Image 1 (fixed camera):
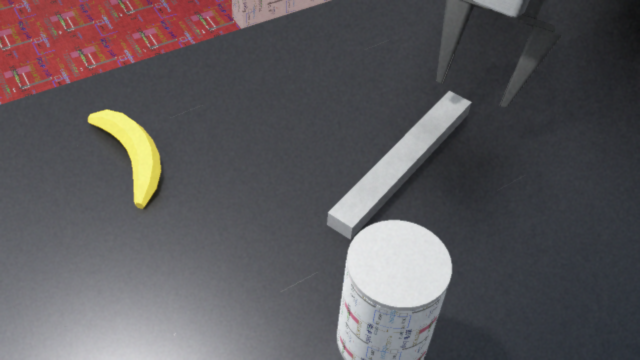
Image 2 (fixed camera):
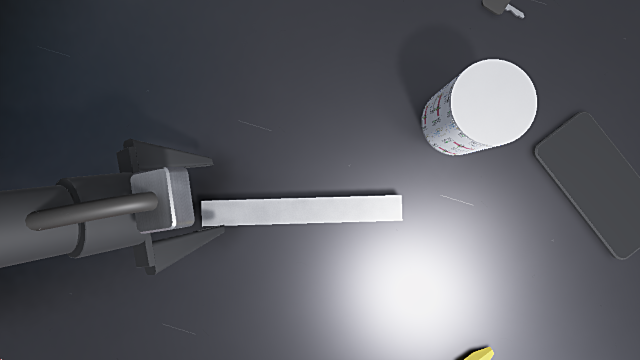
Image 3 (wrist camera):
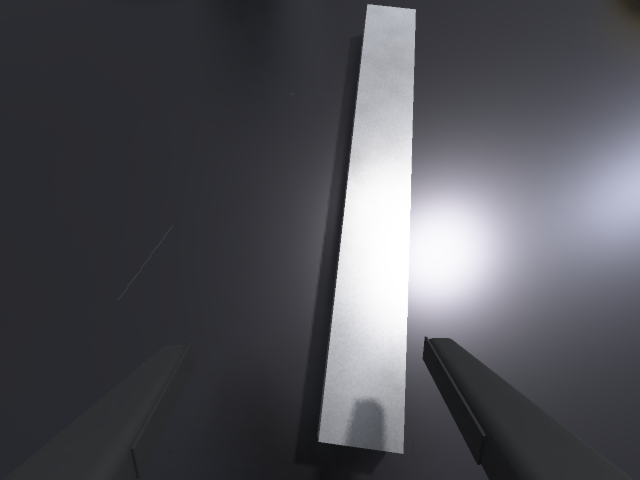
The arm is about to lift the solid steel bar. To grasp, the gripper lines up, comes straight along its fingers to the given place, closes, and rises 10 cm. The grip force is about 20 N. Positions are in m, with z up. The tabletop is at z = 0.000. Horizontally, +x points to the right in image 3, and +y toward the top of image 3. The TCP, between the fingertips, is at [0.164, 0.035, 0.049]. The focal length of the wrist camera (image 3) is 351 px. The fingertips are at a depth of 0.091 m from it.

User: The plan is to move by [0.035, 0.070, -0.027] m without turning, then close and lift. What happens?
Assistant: The fingers miss it, and close on air.
